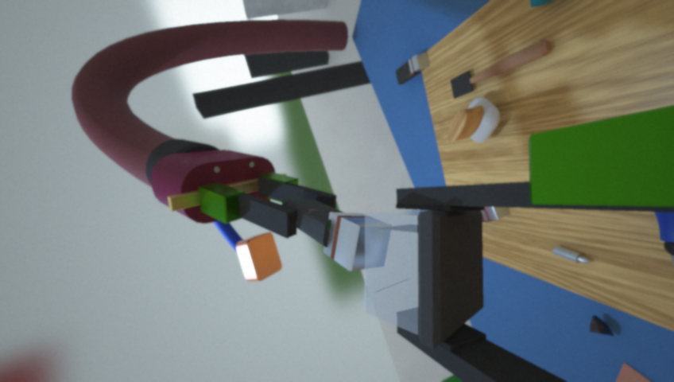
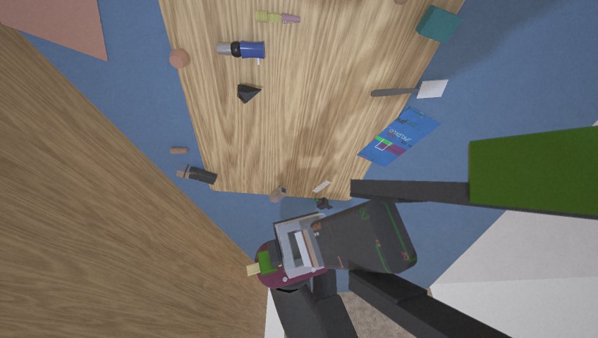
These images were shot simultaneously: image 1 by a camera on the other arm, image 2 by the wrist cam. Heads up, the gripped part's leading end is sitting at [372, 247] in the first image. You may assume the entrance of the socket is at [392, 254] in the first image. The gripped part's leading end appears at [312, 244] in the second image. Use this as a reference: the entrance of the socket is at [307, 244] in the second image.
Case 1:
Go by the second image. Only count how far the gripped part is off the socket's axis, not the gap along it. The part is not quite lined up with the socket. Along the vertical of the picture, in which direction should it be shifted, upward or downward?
Downward
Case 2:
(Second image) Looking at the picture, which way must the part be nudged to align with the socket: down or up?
Down
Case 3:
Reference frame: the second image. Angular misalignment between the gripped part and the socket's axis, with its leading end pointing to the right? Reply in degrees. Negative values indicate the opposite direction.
-9
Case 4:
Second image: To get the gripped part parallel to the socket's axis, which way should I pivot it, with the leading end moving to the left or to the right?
right
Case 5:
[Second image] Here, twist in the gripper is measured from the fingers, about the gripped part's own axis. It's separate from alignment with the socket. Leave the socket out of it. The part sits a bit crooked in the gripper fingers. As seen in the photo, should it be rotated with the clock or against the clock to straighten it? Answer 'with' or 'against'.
with
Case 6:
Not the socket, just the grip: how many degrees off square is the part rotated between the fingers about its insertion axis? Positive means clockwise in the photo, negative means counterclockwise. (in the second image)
-14°
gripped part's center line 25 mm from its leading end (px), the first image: [343, 232]
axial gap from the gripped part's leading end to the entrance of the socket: 13.2 mm
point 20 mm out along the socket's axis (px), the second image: [314, 248]
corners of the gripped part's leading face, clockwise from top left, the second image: [294, 234], [320, 225], [330, 254], [304, 265]
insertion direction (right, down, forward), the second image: [-0.19, 0.18, 0.97]
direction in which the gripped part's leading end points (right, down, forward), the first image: [0.56, 0.18, -0.81]
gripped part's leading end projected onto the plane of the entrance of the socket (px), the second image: [308, 242]
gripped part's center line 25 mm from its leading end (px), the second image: [328, 241]
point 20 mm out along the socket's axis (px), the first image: [359, 248]
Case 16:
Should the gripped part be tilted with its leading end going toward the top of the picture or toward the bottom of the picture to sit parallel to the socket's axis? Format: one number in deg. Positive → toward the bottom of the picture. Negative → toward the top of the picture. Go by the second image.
-10
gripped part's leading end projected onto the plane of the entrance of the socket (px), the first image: [395, 251]
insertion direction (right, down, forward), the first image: [0.68, -0.02, -0.73]
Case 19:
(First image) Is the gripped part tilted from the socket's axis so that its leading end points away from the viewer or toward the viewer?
toward
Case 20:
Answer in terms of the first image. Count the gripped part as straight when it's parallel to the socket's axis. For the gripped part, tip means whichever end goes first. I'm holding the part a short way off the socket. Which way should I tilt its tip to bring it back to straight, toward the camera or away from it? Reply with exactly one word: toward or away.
away
